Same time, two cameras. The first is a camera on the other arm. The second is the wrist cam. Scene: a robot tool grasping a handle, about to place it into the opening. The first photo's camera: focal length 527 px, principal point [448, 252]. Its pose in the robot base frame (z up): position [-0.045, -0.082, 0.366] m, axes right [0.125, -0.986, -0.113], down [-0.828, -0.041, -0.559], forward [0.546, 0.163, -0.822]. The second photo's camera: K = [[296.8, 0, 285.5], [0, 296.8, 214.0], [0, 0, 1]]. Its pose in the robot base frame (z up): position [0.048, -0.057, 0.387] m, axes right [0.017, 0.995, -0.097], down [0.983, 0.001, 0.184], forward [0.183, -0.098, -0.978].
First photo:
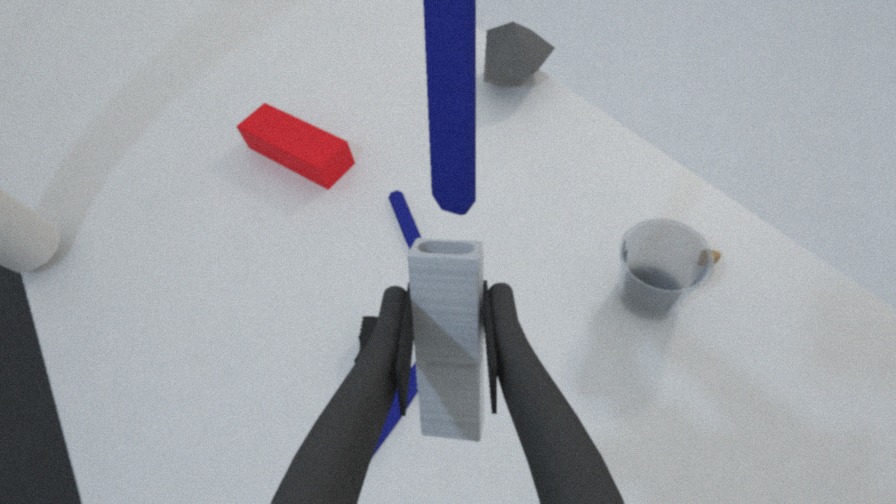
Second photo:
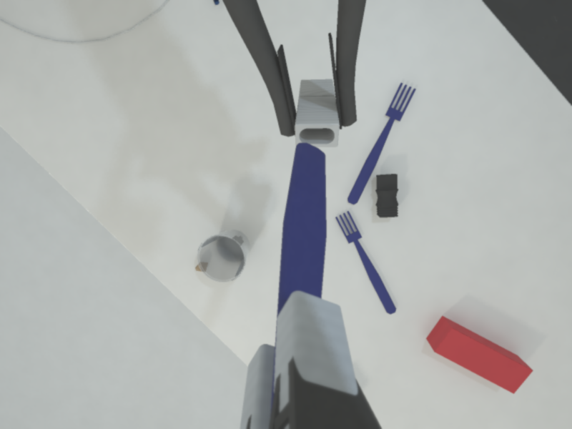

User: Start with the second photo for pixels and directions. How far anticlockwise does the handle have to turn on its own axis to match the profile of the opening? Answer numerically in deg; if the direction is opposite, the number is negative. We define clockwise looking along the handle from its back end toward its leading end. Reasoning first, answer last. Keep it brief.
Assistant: Across its leading end, its midline runs from [302, 144] to [319, 152]
Matched to the opening, that would run from [301, 148] to [320, 148]
So it's rolled about 26° clockwise
So: 26

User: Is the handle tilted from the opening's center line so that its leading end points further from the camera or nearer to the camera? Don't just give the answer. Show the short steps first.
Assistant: Leading end at [310, 148]
50 mm back along its center line: [305, 219]
If it were straight, that would be at [309, 226]
The difference has a component of 6.3 px nearer to the camera
At about 2.46 px/mm, that's 6.3 / 2.46 = 2.6 mm
Its back end leans asin(2.6 / 50) = 3° that way, so its leading end points further from the camera
So: Further

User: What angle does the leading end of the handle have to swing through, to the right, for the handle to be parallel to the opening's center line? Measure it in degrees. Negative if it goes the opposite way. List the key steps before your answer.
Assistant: Leading end at [310, 148]
50 mm back along its center line: [305, 219]
If it were straight, that would be at [309, 226]
The difference has a component of 3.3 px to the left
At about 3.31 px/mm, that's 3.3 / 3.31 = 1.0 mm
Its back end leans asin(1.0 / 50) = 1° that way, so its leading end points to the right
So: -1

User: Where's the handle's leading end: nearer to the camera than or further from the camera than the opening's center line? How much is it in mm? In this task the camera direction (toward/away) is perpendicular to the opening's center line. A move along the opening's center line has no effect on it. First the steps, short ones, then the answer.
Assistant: The second photo: leading end at [310, 148], opening at [316, 136]
The first photo: leading end at [453, 210], opening at [445, 247]
Let g be the gap along the axis, d the offset away from the second photo's camera, and s the offset to the right in the second photo
s ≈ -2.6 mm
In the second photo it looks 4.9 mm out along the axis: 0.43 g + 0.9 d + 0.02 s = 4.9
In the first photo it looks 9.9 mm out along the axis: 0.9 g + 0.43 d + 0.09 s = 9.9
Solving: g = 11.2 mm, d = 0.2 mm
So: Further, 0.2 mm
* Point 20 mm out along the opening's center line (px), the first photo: [442, 179]
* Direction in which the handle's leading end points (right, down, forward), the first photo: [0.03, 0.87, 0.49]
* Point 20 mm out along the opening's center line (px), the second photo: [317, 158]
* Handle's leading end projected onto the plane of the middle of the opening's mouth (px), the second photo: [311, 136]
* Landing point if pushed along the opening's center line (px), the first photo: [454, 247]

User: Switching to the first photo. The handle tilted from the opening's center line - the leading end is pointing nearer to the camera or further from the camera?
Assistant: Further

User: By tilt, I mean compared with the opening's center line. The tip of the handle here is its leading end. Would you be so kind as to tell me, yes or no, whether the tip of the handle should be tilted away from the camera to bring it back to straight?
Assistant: No
